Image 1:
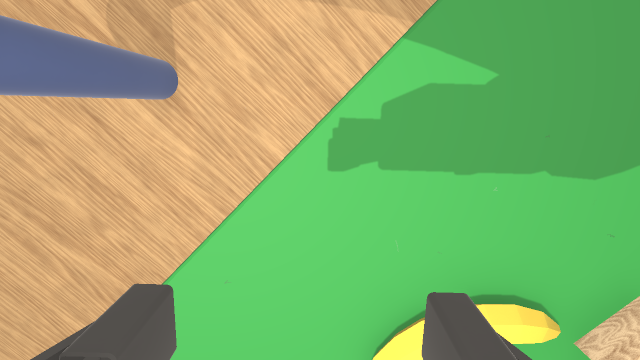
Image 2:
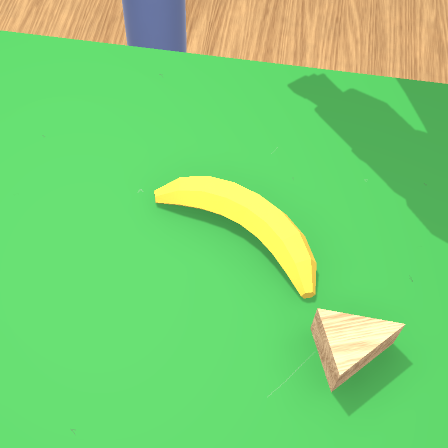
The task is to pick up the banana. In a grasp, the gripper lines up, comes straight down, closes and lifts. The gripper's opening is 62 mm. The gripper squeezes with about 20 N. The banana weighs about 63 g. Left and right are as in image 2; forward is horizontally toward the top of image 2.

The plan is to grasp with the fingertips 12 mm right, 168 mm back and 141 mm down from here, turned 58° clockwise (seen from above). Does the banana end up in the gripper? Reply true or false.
false
